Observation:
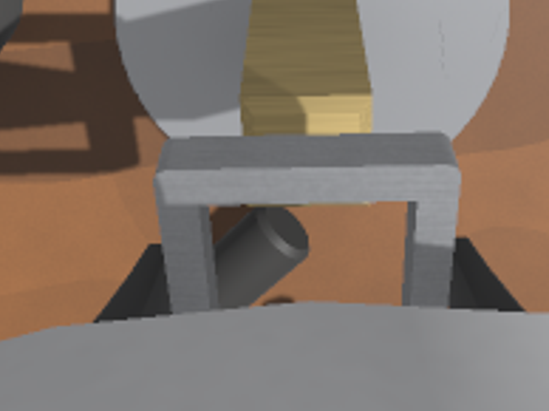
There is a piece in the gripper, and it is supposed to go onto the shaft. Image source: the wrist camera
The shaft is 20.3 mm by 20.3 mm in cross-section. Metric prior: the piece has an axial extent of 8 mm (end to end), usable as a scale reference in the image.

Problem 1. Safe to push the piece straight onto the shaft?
Yes. It's lined up and straight, so slide it straight on.

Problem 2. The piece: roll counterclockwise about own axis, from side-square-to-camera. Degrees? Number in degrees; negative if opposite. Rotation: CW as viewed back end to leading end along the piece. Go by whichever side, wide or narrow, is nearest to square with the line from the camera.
0.0
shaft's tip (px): (307, 160)
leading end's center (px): (309, 249)
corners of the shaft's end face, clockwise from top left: (252, 114), (360, 112), (358, 201), (258, 204)
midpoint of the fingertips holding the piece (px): (309, 267)
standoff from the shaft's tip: 24 mm
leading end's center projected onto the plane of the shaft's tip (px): (307, 158)
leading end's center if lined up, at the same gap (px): (309, 250)
